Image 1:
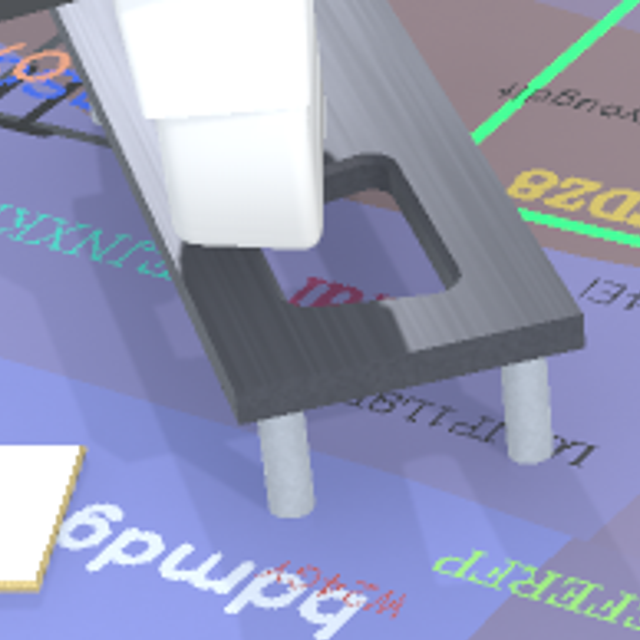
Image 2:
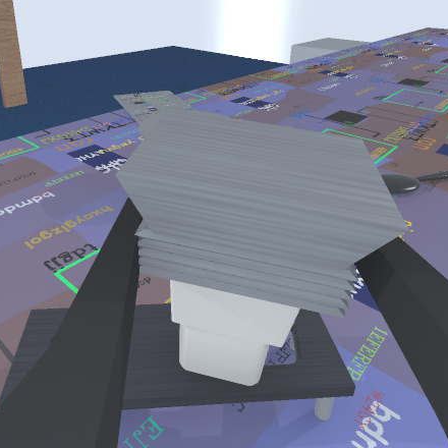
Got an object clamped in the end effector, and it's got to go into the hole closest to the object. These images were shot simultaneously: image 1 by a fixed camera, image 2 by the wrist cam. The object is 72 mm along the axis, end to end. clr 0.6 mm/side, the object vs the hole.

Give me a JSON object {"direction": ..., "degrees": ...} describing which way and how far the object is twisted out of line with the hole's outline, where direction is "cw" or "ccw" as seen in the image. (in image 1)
{"direction": "cw", "degrees": 16}
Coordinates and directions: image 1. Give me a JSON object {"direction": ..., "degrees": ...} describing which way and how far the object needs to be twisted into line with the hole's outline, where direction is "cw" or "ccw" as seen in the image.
{"direction": "ccw", "degrees": 16}
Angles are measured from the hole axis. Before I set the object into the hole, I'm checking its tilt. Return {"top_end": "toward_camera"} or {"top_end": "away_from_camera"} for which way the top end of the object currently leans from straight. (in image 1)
{"top_end": "toward_camera"}
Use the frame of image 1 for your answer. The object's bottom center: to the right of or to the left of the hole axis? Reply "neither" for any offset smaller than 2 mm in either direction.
left
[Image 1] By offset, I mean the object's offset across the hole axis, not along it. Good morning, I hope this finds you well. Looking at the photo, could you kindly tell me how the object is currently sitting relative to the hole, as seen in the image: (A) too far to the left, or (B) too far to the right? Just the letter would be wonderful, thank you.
A
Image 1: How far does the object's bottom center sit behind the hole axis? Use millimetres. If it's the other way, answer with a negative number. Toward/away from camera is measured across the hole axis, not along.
11
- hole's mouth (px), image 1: [342, 233]
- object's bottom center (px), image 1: [251, 179]
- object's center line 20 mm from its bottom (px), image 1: [229, 25]
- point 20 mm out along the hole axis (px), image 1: [324, 70]
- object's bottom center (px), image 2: [220, 356]
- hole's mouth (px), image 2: [254, 340]
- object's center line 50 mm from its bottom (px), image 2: [245, 226]
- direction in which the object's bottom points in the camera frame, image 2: [-0.10, 0.90, 0.41]
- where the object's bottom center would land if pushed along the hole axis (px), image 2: [220, 360]
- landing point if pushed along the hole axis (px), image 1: [252, 192]
